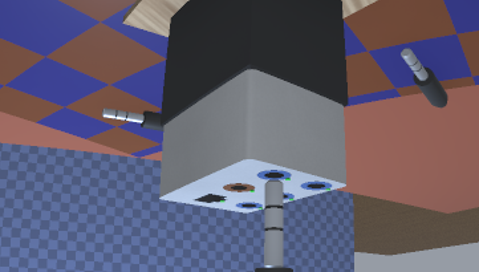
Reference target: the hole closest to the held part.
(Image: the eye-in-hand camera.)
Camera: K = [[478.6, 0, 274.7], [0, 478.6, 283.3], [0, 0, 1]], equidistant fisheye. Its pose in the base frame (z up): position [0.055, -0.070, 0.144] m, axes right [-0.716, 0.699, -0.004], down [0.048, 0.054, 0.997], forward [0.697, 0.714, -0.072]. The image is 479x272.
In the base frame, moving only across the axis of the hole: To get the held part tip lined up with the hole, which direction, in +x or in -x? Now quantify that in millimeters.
0 mm
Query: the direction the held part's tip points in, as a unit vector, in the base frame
[0.00, 0.00, -1.00]
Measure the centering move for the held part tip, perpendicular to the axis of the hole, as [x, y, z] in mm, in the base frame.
[0.0, 0.0, 0.0]
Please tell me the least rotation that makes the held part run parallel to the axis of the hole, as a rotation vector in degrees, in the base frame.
[0, 0, 0]
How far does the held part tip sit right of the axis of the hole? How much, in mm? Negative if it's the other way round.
0
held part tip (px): [274, 181]
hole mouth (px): [274, 175]
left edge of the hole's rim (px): [264, 175]
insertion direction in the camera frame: [0.00, -1.00, 0.07]
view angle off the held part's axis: 74°
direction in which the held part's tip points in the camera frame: [0.00, -1.00, 0.07]
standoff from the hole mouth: 2 mm
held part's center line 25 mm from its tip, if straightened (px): [273, 254]
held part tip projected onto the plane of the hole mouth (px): [274, 175]
